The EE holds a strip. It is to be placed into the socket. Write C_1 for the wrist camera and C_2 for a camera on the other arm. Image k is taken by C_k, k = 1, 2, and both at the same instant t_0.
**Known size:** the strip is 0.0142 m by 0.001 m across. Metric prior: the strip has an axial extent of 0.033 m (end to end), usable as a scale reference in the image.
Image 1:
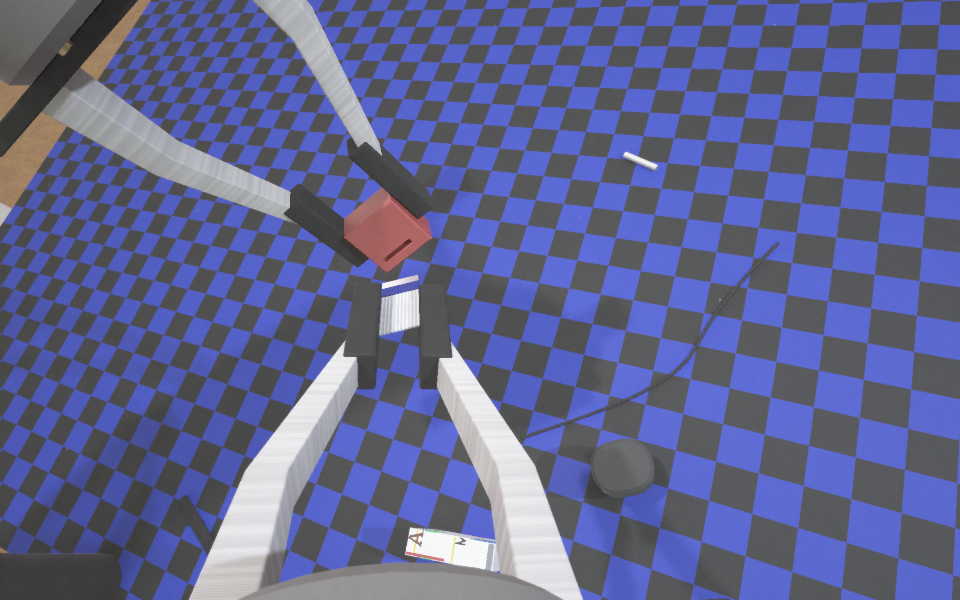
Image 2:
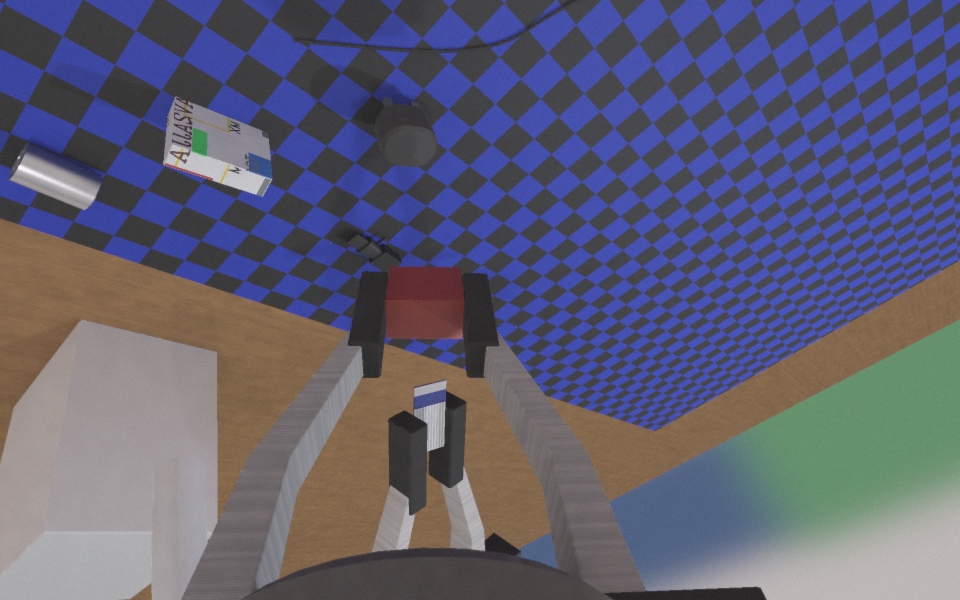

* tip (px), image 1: (400, 280)
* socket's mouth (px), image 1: (397, 251)
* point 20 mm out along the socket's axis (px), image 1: (400, 278)
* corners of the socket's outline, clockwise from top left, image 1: (382, 259), (409, 239), (412, 242), (386, 262)
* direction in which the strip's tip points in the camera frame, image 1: [-0.11, -0.55, 0.83]
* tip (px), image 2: (430, 383)
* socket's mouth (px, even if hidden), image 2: (420, 310)
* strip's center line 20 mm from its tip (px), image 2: (429, 425)
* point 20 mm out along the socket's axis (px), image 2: (420, 353)
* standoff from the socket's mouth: 30.5 mm
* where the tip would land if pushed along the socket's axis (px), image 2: (431, 318)
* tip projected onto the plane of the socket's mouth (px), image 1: (395, 237)
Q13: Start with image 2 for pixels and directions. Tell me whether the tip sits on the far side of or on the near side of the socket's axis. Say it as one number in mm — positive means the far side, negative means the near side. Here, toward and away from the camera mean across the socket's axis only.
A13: -5.7
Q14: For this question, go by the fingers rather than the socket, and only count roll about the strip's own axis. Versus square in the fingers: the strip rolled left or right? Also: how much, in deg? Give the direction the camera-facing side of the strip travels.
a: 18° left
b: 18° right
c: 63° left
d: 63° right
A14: a
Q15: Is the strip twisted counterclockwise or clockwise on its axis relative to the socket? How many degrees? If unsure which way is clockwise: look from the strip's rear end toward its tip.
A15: 26° clockwise
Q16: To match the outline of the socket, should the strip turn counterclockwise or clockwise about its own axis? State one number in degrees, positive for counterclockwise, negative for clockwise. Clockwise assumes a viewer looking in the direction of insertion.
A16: 26
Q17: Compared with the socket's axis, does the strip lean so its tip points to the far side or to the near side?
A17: far side
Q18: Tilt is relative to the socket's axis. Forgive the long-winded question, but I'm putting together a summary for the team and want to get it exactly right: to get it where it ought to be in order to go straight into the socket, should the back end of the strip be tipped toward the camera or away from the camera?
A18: Away
